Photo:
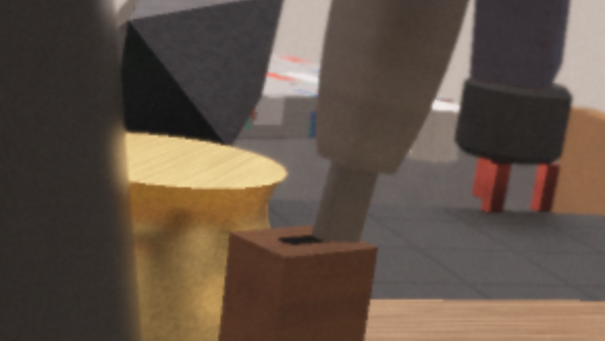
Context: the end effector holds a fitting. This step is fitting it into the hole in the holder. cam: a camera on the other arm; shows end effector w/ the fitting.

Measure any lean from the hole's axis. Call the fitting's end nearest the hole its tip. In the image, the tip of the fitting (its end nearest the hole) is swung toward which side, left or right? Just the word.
left
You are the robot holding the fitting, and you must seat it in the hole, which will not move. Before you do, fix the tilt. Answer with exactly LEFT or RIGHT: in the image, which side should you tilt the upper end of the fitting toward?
LEFT
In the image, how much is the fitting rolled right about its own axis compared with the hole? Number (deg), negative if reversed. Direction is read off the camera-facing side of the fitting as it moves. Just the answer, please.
0
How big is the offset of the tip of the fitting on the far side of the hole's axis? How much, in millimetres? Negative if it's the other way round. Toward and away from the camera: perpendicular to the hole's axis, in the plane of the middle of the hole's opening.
-4.0
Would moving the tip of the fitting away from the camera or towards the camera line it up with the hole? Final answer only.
away
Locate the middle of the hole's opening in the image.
(304, 239)
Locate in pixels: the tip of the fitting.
(335, 238)
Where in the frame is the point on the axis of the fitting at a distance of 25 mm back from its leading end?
(392, 31)
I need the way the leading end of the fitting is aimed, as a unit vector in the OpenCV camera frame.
[-0.26, 0.94, 0.23]
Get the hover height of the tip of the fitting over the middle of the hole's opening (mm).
1.7 mm
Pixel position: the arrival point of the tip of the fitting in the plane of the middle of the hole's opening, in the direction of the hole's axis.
(333, 252)
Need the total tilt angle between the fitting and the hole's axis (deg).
8°
